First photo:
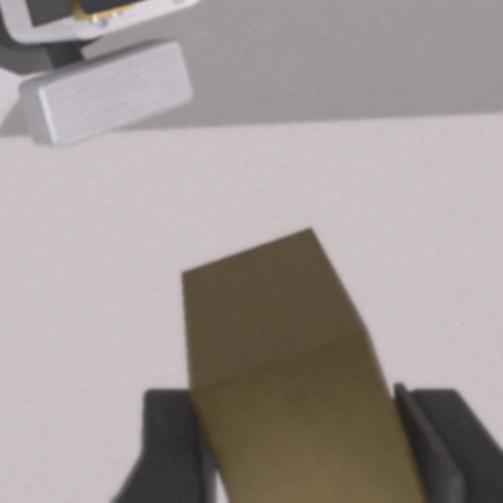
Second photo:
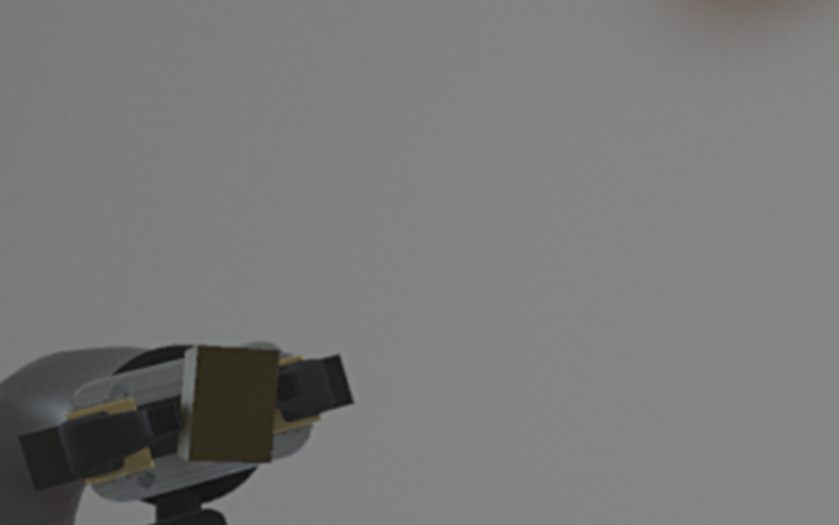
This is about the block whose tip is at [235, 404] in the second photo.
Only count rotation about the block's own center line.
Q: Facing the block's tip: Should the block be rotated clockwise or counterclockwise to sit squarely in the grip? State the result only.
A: Counterclockwise

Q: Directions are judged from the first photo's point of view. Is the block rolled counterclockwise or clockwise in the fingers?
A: Counterclockwise

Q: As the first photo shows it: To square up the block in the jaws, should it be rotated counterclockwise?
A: No

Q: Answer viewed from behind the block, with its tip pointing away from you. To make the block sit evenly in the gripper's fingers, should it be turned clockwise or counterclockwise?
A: Clockwise
